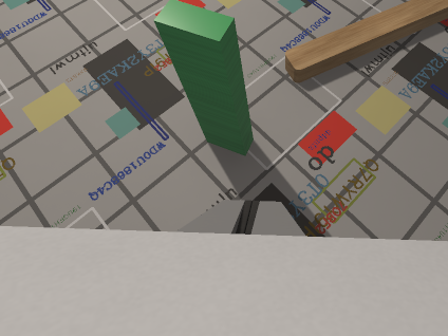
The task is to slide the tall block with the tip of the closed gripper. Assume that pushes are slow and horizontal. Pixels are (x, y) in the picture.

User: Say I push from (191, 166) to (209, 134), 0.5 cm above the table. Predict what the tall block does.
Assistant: It slides, and turns clockwise by about 25° (seen from above).
